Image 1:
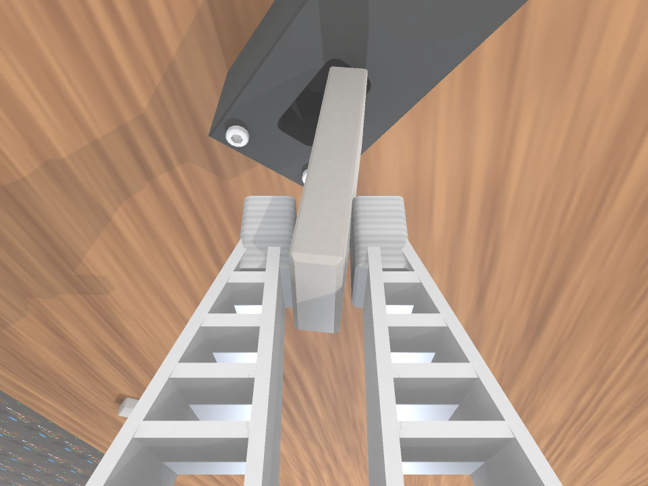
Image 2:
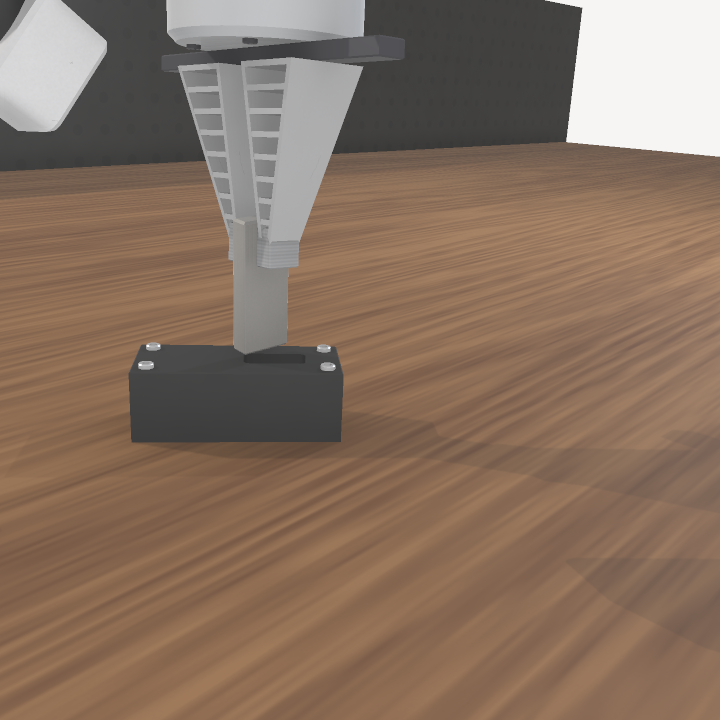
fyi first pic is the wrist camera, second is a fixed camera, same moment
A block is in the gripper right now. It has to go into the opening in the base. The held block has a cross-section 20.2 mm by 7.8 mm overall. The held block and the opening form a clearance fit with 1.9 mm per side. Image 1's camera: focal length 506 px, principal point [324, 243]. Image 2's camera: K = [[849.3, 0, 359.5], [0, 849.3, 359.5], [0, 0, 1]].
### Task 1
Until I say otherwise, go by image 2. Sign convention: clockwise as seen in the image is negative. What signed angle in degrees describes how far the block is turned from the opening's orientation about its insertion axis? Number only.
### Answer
36

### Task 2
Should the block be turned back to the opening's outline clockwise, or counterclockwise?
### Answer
clockwise

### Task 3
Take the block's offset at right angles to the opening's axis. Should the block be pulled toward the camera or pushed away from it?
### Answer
pulled

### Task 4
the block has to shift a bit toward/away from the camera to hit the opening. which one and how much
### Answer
toward, 3.0 mm

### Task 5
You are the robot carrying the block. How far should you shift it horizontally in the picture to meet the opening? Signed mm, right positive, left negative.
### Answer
+5.5 mm

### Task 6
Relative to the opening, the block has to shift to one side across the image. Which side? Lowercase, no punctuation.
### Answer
right

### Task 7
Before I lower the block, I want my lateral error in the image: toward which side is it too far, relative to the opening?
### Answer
The left.

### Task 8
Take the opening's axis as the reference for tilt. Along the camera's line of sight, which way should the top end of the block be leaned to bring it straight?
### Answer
Away from the camera

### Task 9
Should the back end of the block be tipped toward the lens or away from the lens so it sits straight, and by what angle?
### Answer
Away from the lens, 5°

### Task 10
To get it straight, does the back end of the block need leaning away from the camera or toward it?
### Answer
Away from the camera
